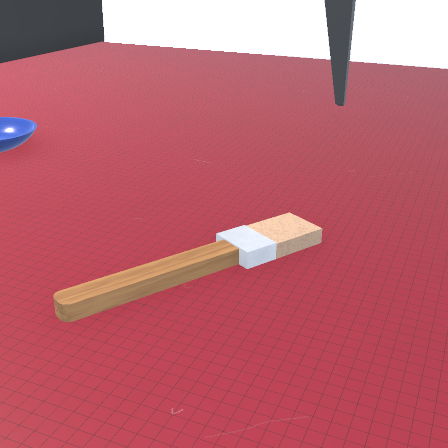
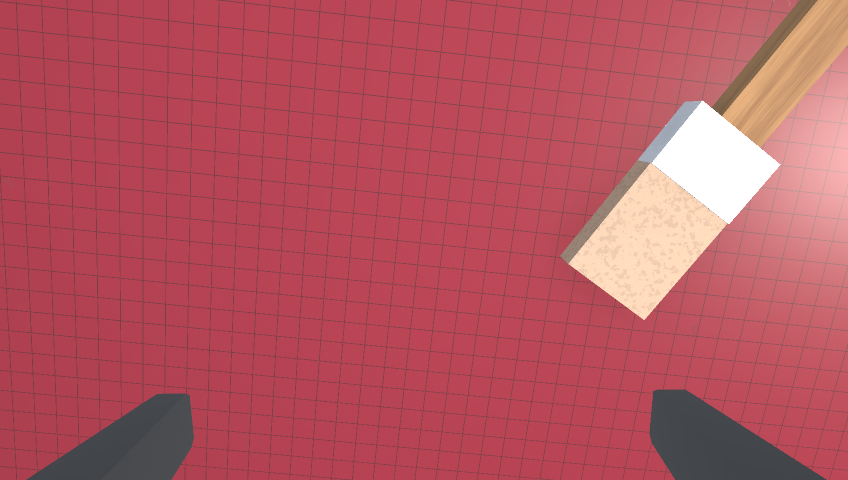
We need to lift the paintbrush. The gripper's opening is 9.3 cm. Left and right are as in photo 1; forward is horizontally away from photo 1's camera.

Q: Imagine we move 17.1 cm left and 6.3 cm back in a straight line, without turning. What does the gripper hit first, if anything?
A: Nothing
